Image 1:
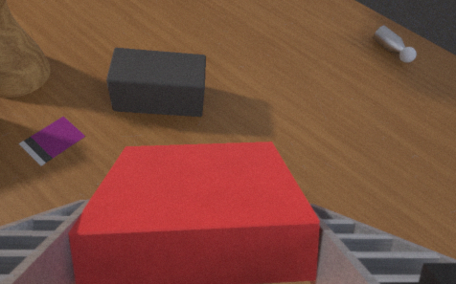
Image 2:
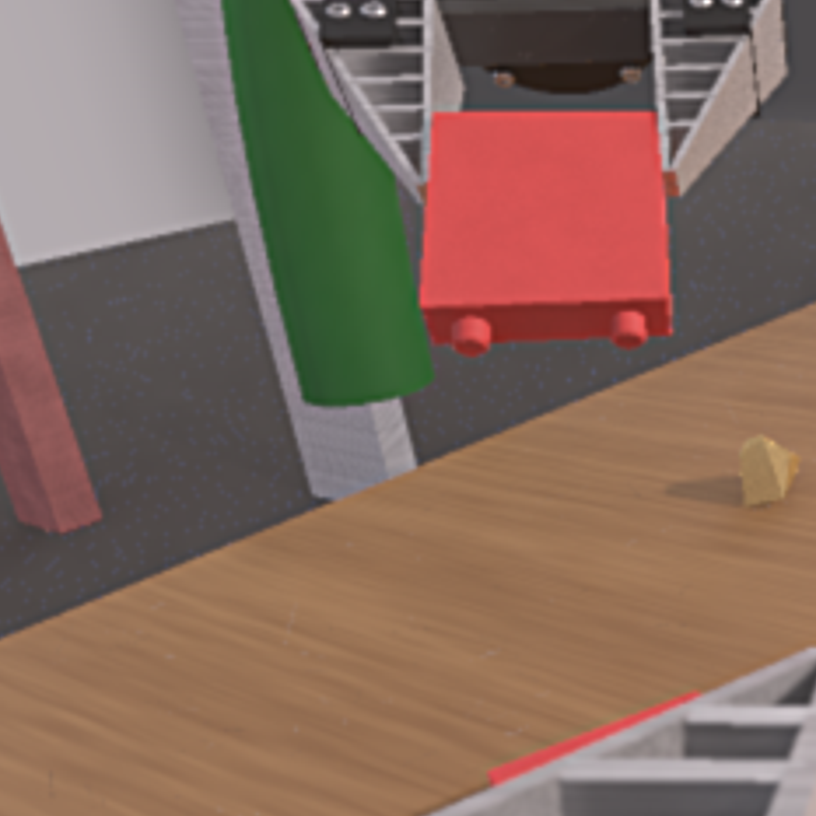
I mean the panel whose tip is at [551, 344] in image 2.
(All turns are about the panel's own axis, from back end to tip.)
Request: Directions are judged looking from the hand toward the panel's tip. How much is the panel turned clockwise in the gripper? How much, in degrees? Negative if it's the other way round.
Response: -4

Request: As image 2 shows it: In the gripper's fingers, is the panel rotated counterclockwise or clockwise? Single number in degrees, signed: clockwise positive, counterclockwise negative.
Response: +4
